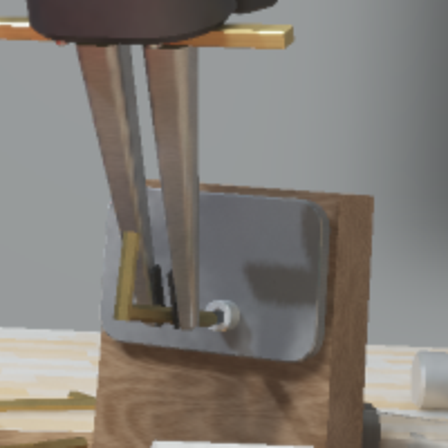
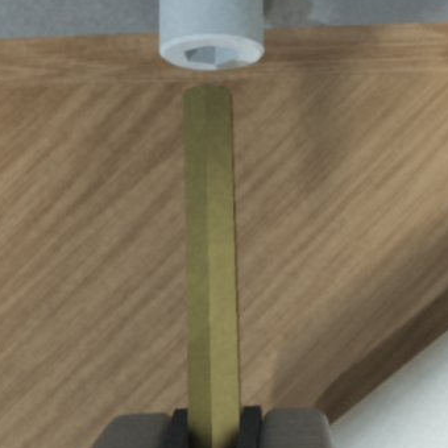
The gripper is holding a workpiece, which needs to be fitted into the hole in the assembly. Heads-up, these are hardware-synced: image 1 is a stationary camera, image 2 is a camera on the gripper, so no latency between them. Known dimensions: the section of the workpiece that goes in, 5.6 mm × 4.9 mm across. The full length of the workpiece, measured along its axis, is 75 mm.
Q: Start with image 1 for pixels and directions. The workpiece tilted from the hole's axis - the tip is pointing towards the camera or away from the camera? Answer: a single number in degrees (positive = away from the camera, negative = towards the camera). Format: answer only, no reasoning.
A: 2
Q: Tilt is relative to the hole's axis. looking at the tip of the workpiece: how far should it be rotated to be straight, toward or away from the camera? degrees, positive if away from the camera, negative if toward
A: -2°
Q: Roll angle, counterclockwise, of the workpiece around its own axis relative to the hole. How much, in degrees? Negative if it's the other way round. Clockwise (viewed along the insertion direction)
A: 0
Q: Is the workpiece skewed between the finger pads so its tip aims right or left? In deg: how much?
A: 1 deg left
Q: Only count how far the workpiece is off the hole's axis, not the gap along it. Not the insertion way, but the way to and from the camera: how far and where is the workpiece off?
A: 0.7 mm too far from the camera
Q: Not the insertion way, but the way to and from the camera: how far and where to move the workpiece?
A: 0.7 mm closer to the camera
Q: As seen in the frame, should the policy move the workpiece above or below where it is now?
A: Above
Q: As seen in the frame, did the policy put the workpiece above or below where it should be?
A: Below
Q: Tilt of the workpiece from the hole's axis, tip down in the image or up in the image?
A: Down
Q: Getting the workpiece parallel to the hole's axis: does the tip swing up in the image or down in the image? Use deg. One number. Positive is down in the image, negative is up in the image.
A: -5
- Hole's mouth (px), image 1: (217, 316)
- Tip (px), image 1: (211, 319)
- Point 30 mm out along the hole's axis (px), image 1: (181, 320)
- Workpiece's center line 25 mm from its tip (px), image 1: (182, 316)
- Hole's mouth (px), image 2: (212, 55)
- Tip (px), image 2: (208, 92)
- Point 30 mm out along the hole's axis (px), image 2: (215, 342)
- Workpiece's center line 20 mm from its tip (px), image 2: (212, 277)
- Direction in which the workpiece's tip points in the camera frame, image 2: [-0.06, -0.95, 0.32]
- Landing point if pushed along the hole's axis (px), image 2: (207, 58)
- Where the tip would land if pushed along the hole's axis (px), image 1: (215, 318)
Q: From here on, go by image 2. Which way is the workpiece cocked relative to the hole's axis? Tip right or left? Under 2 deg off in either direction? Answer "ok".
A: ok
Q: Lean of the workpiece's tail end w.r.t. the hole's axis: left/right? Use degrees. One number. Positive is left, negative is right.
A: -1
